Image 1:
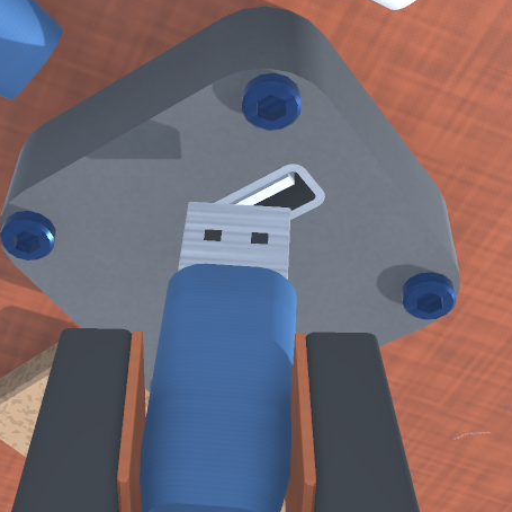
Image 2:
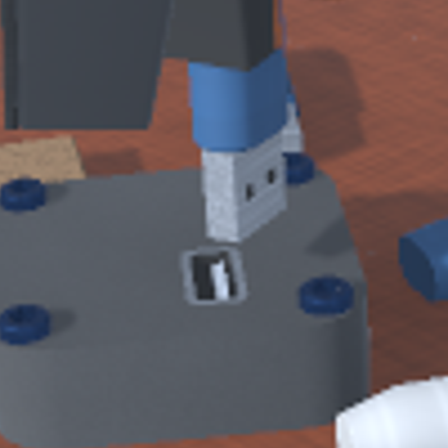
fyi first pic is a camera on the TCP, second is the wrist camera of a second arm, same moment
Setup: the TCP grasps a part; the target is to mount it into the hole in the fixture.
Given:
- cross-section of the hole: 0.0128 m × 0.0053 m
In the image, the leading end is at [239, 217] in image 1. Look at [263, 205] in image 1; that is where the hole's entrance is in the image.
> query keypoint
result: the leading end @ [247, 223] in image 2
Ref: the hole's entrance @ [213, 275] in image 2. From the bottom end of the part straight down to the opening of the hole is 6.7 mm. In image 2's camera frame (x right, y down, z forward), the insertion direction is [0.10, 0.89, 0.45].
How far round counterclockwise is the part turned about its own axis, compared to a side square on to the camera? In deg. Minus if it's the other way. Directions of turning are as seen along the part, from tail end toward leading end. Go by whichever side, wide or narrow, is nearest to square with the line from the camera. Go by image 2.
-32
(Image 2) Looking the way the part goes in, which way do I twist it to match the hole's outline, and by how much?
Counterclockwise, 36°
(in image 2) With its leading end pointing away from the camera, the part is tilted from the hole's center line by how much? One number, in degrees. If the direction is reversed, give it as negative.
-3
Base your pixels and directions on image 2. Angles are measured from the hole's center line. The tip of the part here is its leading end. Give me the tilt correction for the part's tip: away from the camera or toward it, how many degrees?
Away from the camera, 3°
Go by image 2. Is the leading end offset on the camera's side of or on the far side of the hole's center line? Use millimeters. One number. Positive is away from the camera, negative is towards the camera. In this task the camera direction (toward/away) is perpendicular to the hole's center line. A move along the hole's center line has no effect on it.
0.5
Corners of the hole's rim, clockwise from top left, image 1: [209, 213], [294, 169], [317, 197], [233, 240]
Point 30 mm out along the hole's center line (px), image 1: [261, 394]
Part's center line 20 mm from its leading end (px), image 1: [226, 347]
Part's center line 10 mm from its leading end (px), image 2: [242, 149]
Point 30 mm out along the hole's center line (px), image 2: [197, 54]
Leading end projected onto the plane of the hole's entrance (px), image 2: [250, 271]
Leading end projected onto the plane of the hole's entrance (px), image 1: [240, 181]
